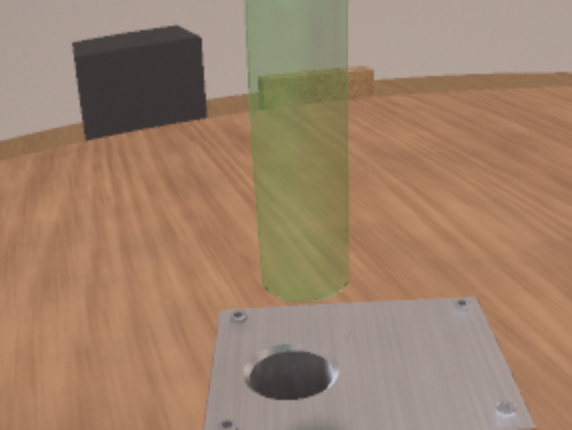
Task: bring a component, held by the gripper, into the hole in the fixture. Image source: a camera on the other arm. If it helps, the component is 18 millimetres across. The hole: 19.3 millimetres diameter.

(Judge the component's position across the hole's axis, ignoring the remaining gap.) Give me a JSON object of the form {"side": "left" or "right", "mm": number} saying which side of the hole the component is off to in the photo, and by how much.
{"side": "right", "mm": 4.4}
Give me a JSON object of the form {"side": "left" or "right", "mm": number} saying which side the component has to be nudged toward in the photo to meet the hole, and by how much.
{"side": "left", "mm": 4.4}
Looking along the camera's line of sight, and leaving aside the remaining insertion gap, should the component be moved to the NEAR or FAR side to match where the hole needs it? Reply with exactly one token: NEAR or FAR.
FAR
